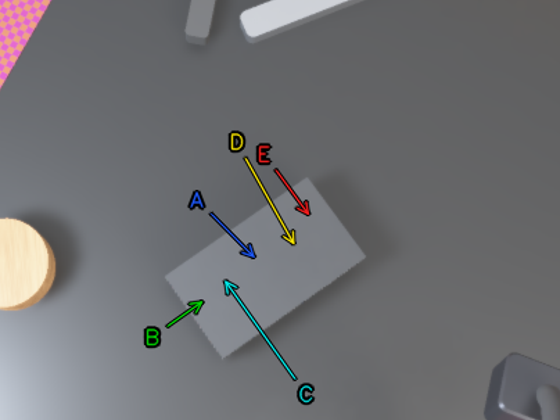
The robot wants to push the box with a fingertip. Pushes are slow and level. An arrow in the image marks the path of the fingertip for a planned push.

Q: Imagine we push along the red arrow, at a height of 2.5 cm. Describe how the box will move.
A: It slides, and turns clockwise by about 20° (seen from above).
